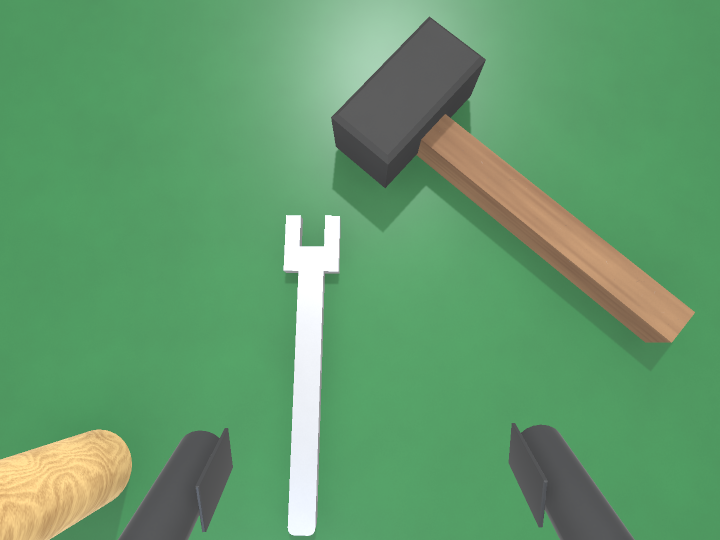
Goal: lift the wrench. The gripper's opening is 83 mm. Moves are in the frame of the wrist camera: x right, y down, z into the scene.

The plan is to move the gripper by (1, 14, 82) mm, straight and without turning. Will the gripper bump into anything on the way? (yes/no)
no

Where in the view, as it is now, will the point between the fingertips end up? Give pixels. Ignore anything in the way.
(368, 404)

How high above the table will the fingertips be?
42 mm
